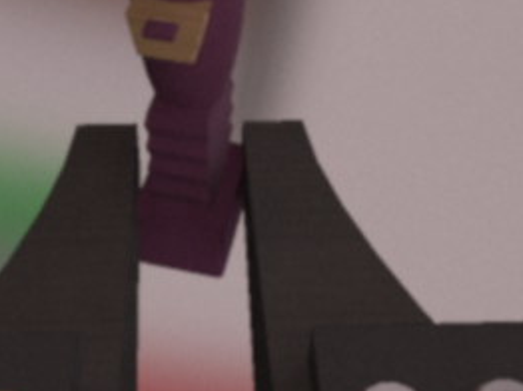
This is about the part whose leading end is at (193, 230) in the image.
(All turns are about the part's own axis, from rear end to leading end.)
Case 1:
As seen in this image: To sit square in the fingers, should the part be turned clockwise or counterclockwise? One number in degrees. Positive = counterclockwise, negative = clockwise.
+16
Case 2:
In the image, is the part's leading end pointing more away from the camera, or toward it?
away
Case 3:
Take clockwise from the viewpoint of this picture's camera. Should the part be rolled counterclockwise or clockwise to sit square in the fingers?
counterclockwise
